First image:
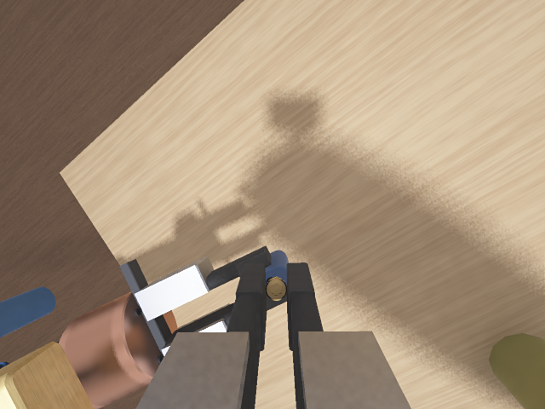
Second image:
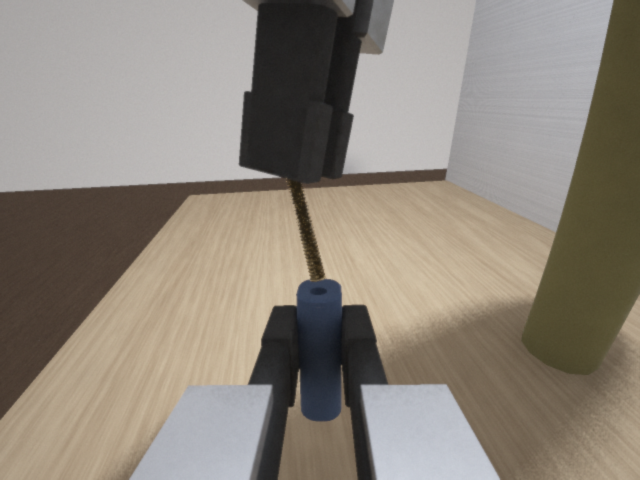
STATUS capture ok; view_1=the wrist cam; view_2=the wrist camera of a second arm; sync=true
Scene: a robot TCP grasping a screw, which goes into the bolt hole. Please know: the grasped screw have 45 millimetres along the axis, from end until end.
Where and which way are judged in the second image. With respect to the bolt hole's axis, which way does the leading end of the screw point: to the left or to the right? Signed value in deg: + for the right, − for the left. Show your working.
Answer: Leading end at x=318, y=279
30 mm back along its center line: x=298, y=197
If it were straight, that would be at x=316, y=195
The difference has a component of 18.5 px to the left
At about 2.94 px/mm, that's 18.5 / 2.94 = 6.3 mm
Its tail end leans asin(6.3 / 30) = 12° that way, so its leading end points to the right
So: 12

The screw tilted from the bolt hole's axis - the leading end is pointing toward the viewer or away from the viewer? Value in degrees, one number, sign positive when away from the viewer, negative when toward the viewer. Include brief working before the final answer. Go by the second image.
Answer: If it were straight, the screw would be seen about 68° from end-on
It's seen about 75° from end-on
Its tail end leans 75 - 68 = 7° away from the viewer, so its leading end points toward the viewer
So: -7

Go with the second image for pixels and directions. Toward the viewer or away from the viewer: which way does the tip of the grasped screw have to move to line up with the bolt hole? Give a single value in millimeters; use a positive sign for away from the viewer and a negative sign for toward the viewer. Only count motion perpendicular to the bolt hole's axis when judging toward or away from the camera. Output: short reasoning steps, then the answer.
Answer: The second image: leading end at x=318, y=279, bolt hole at x=318, y=291
The first image: leading end at x=275, y=281, bolt hole at x=271, y=282
Let g be the gap along the axis, d the offset away from the second image's camera, and s the offset to the right in the second image
s ≈ 0.1 mm
In the second image it looks 4.2 mm out along the axis: 0.91 g + 0.42 d = 4.2
In the first image it looks 2.8 mm across the axis (right is positive): 0.86 d + 0.52 s = 2.8
Solving: g = 3.1 mm, d = 3.2 mm
So: -3.2

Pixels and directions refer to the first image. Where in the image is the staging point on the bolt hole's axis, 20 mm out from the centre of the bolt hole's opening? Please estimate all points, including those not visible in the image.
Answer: x=270, y=294

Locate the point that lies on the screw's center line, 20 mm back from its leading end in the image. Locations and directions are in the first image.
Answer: x=276, y=284

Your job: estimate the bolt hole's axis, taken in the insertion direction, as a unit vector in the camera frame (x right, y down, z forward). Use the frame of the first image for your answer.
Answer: [0.02, -0.01, 1.00]

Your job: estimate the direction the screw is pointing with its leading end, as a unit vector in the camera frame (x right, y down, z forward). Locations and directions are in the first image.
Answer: [0.01, 0.23, 0.97]

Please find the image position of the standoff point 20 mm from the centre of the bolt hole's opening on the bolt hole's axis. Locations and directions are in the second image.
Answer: x=317, y=236

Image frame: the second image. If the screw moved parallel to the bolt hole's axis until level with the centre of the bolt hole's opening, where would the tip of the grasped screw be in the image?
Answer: x=318, y=287

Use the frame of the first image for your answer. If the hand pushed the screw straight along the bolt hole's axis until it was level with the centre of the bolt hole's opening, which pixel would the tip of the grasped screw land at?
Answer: x=276, y=279
